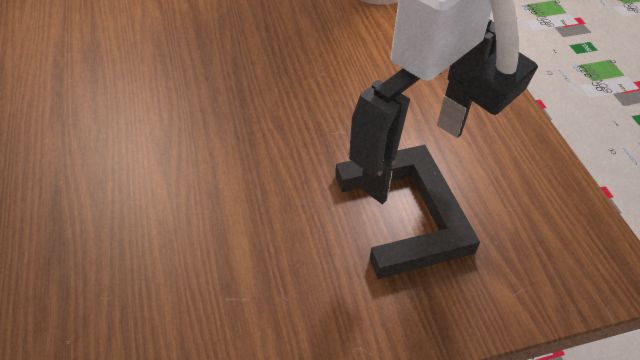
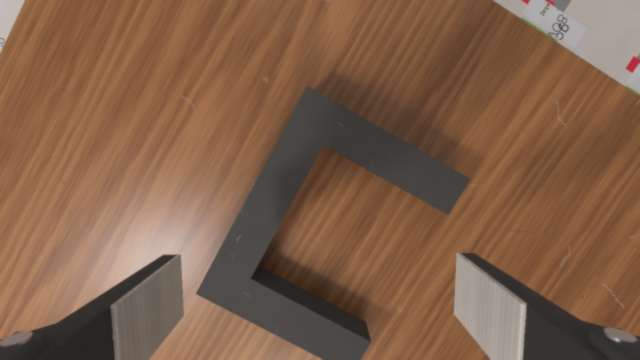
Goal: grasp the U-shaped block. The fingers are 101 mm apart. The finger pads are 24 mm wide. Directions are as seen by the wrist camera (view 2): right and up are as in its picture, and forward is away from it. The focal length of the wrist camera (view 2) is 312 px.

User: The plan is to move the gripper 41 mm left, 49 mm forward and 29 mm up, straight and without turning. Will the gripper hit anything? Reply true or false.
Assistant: false

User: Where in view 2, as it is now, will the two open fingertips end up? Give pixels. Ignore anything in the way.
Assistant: (146, 199) and (337, 198)

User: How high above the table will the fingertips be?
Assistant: 18 mm
